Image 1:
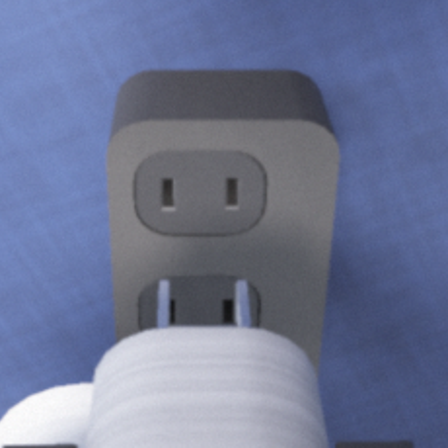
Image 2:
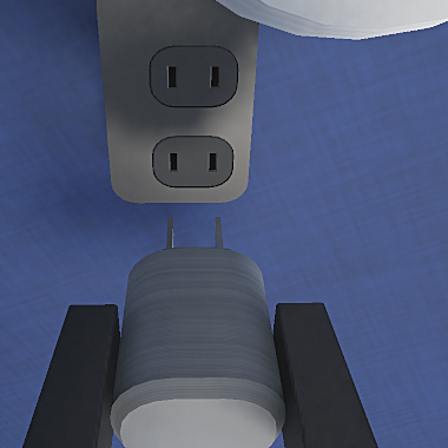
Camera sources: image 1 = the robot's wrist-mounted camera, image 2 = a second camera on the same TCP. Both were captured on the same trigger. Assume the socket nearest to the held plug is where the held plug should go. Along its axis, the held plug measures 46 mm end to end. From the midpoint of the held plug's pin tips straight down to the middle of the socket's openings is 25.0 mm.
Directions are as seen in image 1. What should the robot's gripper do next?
It's lined up and straight, so guide it straight in.
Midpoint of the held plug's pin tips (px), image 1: (202, 293)
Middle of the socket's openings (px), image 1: (200, 194)
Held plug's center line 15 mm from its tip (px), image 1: (204, 373)
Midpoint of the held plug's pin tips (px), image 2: (194, 224)
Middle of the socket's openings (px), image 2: (192, 162)
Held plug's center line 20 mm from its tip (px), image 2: (195, 295)
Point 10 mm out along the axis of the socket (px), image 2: (193, 184)
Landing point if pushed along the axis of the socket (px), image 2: (192, 162)
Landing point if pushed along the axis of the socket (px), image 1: (200, 194)
